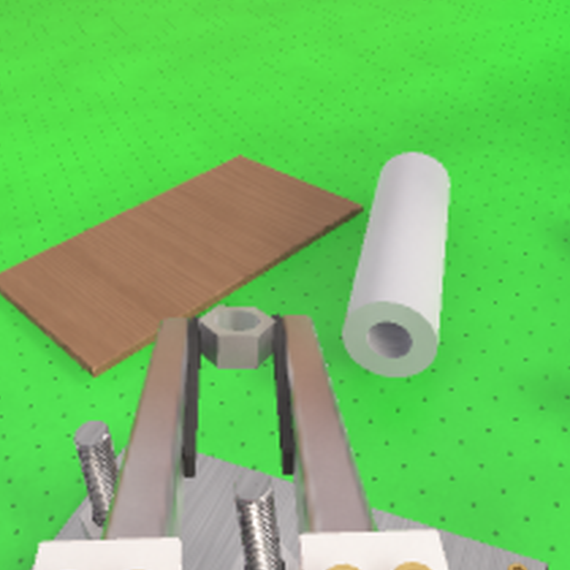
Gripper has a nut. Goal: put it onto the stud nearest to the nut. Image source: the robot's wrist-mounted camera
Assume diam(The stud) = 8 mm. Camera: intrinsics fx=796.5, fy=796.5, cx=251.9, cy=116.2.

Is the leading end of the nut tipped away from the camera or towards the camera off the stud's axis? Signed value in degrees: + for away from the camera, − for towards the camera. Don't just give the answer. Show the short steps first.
If it were straight, the nut would be seen about 50° from end-on
It's seen about 63° from end-on
Its rear end leans 63 - 50 = 13° away from the camera, so its leading end points towards the camera
=> -13
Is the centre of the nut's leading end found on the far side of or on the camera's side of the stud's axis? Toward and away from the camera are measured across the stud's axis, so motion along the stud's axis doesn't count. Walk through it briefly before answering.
Leading end at [235, 353], stud at [252, 485]
Gap along the axis ≈ 27.2 mm
Pushed straight on, it lands at [250, 457]
Its miss has a component of 27.6 px away from the camera
Scale that way ≈ 3.96 px/mm
Offset = 27.6 / 3.96 = 7.0 mm
=> far side
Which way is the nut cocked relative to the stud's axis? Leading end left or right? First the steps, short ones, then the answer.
Leading end at [235, 353]
10 mm back along its center line: [237, 304]
If it were straight, that would be at [229, 311]
The difference has a component of 9.0 px right
At about 5.29 px/mm, that's 9.0 / 5.29 = 1.7 mm
Its rear end leans asin(1.7 / 10) = 10° that way, so its leading end points left
=> left
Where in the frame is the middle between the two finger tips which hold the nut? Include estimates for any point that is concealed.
[236, 325]
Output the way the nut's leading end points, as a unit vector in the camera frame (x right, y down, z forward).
[-0.04, 0.98, 0.19]
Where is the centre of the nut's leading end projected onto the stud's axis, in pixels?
[236, 378]
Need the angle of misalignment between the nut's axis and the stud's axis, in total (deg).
15°
